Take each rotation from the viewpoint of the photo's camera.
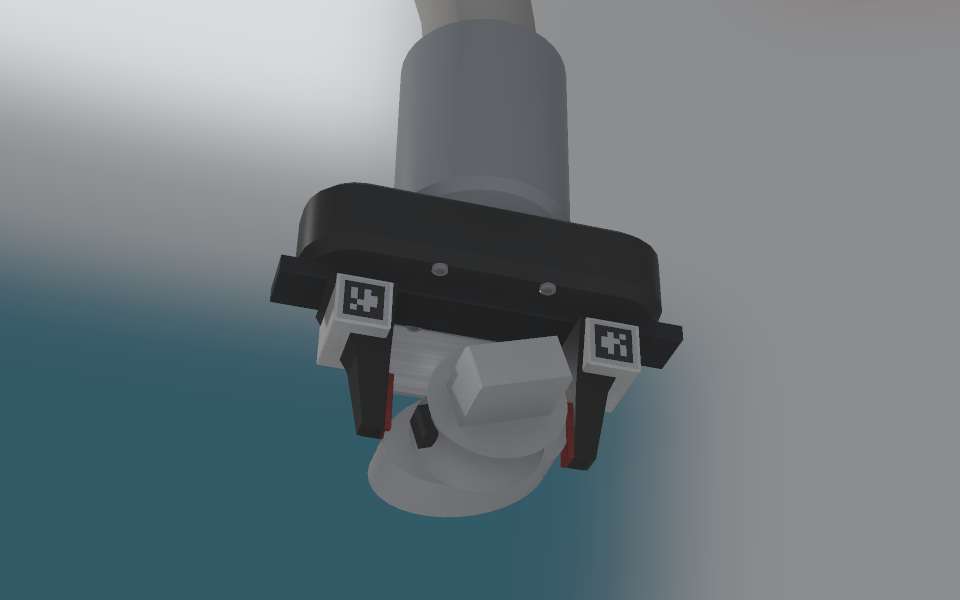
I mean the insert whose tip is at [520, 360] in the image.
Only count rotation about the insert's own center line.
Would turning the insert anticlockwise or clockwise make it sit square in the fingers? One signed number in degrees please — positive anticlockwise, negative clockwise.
-18
